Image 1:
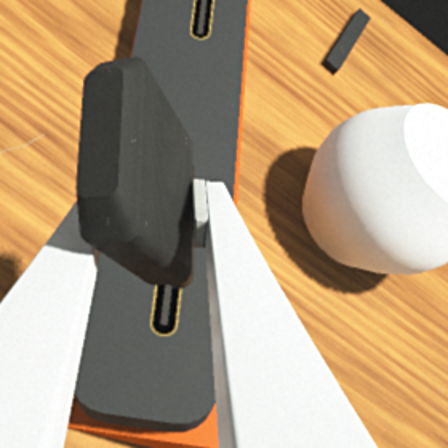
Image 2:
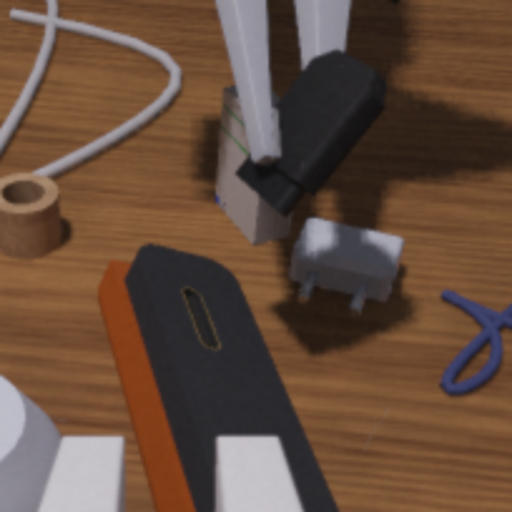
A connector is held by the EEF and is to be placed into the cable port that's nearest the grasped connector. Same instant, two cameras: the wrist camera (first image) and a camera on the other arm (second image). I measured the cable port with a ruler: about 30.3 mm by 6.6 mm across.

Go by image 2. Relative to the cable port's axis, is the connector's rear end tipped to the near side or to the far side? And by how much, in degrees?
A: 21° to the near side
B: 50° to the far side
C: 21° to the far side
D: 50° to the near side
C
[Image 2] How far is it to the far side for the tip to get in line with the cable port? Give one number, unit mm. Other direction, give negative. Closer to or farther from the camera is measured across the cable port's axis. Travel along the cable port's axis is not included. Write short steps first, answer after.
Image 2: tip at [259, 195], cable port at [200, 317]
Image 1: tip at [180, 221], cable port at [168, 284]
Let g be the gap along the axis, d the offset away from image 2's camera, and s the offset to the right in image 2
s ≈ -3.3 mm
In image 2 it looks 40.8 mm out along the axis: 0.86 g + 0.5 d = 40.8
In image 1 it looks 13.8 mm out along the axis: 0.41 g - 0.78 d + 0.48 s = 13.8
Solving: g = 45.1 mm, d = 4.0 mm
=> -4.0
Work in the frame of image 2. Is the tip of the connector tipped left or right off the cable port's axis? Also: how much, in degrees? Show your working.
Tip at [259, 195]
30 mm back along its center line: [323, 113]
If it were straight, that would be at [309, 108]
The difference has a component of 14.5 px right
At about 3.45 px/mm, that's 14.5 / 3.45 = 4.2 mm
Its rear end leans asin(4.2 / 30) = 8° that way, so its tip points left
=> 8° left
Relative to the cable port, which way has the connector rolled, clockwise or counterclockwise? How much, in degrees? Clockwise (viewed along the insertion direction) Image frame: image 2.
4° counterclockwise
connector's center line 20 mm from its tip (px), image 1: [153, 190]
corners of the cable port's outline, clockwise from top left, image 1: [163, 237], [185, 239], [174, 335], [150, 332]
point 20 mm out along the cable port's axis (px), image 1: [172, 252]
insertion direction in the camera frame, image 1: [-0.02, 0.51, 0.86]
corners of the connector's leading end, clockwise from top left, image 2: [231, 171], [244, 181], [289, 220], [276, 210]
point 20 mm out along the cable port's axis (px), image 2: [228, 270]
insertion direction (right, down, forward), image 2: [-0.42, 0.69, 0.59]
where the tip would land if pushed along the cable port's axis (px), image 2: [194, 307]
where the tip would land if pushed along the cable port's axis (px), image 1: [170, 300]
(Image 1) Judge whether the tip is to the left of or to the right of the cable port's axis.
right
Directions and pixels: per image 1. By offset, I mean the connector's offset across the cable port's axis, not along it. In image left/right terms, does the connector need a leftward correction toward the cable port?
Yes
